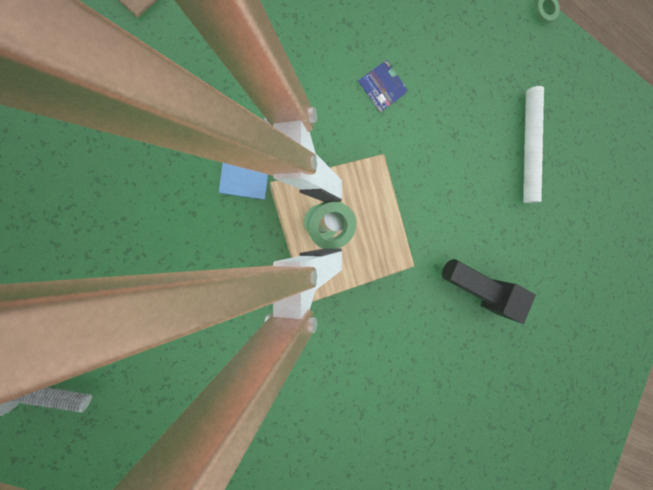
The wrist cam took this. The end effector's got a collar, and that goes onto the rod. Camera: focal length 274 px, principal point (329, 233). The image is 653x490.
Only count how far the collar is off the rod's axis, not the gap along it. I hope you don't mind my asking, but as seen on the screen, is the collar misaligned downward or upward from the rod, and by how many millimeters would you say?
Downward, 3 mm
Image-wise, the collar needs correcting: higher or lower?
Higher
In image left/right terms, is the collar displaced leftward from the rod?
Yes
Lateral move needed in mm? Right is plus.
5 mm
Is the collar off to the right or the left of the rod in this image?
The left
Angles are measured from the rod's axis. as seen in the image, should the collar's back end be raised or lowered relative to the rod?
it should be raised.
